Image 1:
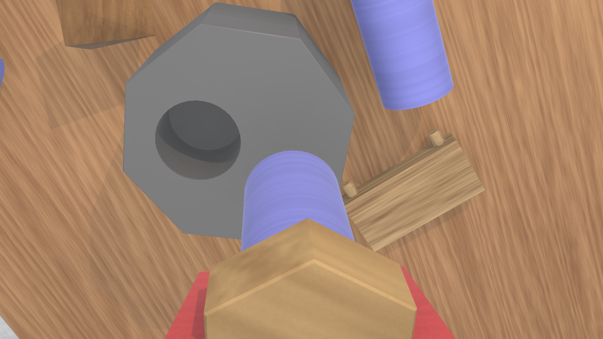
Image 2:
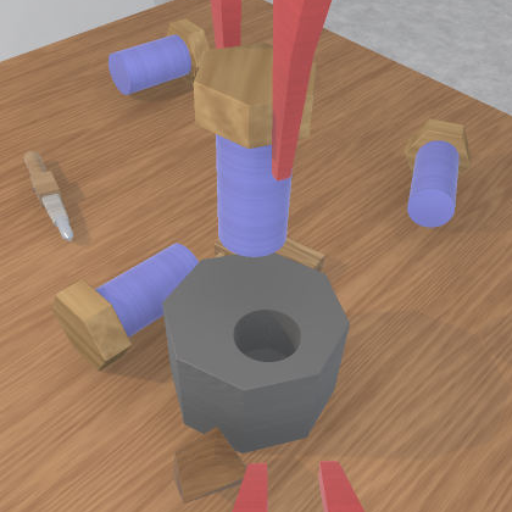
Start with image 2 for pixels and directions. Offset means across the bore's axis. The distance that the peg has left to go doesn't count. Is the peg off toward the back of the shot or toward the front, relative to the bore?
Toward the back

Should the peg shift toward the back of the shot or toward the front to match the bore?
Toward the front

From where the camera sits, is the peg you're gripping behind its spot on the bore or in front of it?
Behind

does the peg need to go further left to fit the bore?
no
